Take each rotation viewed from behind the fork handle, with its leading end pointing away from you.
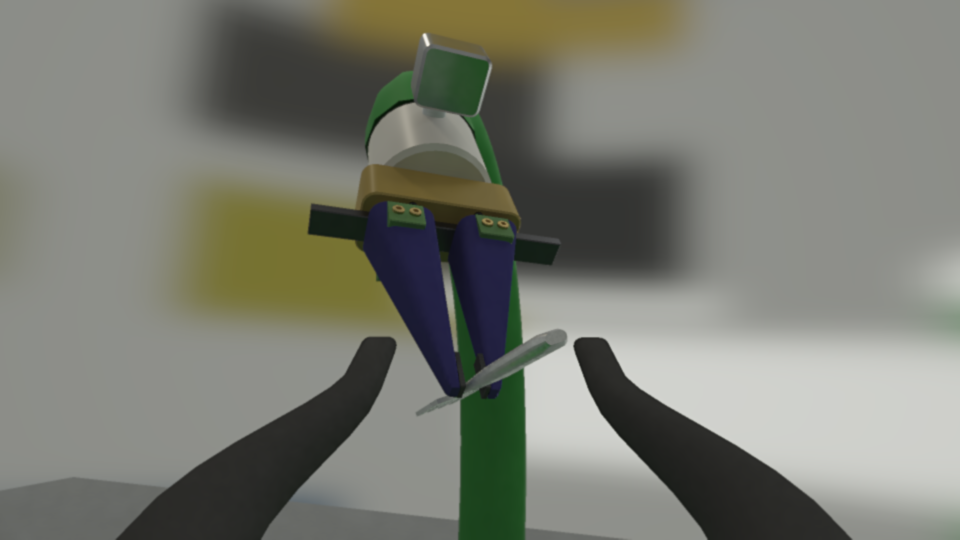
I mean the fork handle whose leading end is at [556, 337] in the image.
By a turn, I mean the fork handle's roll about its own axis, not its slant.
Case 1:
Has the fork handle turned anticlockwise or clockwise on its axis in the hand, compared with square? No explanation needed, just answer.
clockwise
